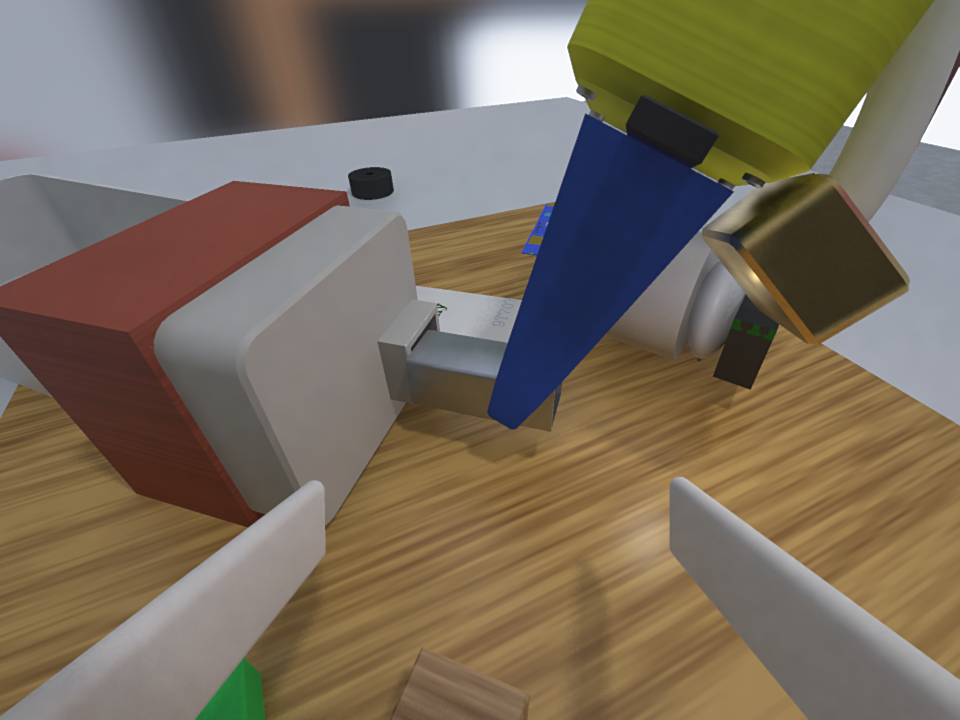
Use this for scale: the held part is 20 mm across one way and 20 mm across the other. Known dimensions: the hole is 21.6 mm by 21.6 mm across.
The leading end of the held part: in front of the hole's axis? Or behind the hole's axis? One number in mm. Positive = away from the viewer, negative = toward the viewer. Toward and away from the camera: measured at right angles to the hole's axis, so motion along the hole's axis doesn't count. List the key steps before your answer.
Tip at (420, 366), hole at (426, 353)
Gap along the axis ≈ 0.7 mm
Pushed straight in, it lands at (419, 365)
Its miss has a component of 5.3 px toward the viewer
Scale that way ≈ 1.05 px/mm
Offset = 5.3 / 1.05 = 5.0 mm
So: -5.0
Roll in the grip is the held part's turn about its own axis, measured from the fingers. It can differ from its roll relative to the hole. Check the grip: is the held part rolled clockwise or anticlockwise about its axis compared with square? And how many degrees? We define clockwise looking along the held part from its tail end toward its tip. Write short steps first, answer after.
Across its tip, its midline runs from (417, 343) to (423, 387)
Square in the fingers, that would run from (421, 339) to (420, 391)
So it's rolled about 17° anticlockwise
So: Anticlockwise, 17°
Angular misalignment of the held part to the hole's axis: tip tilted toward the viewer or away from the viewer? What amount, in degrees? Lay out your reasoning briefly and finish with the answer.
Tip at (420, 366)
30 mm back along its center line: (501, 381)
If it were straight, that would be at (501, 381)
The difference has a component of 0.0 px toward the viewer
At about 0.62 px/mm, that's 0.0 / 0.62 = 0.0 mm
Its tail end leans asin(0.0 / 30) = 0° that way
So: 0°
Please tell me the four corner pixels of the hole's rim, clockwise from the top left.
(435, 313), (440, 358), (418, 394), (410, 347)
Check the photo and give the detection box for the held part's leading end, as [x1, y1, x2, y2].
[405, 327, 434, 405]
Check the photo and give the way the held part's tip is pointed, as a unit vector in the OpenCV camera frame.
[-0.96, -0.16, 0.23]
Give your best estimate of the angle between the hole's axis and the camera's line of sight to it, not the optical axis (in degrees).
68°
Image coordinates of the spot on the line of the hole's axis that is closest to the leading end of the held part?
(428, 353)
